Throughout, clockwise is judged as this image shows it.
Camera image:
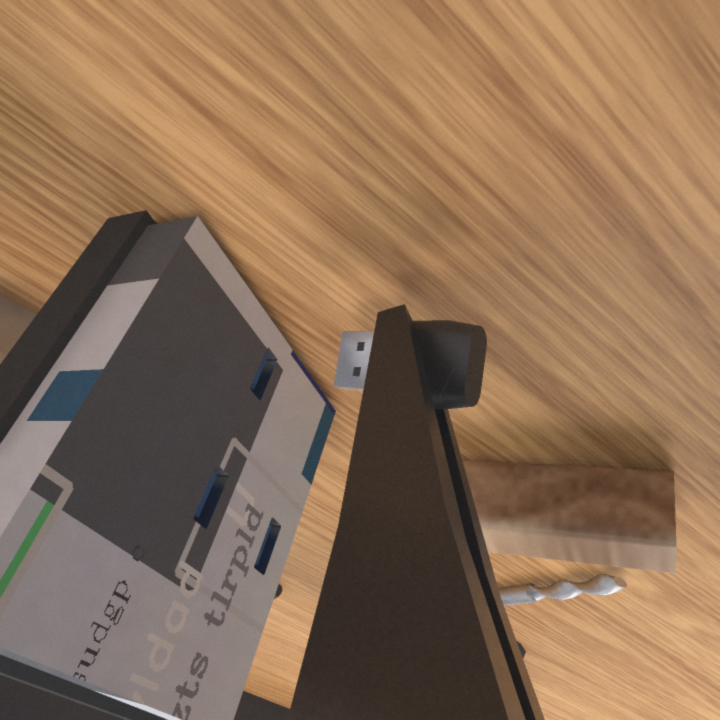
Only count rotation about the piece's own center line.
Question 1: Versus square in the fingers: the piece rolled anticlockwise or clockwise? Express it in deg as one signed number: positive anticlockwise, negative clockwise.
26.8
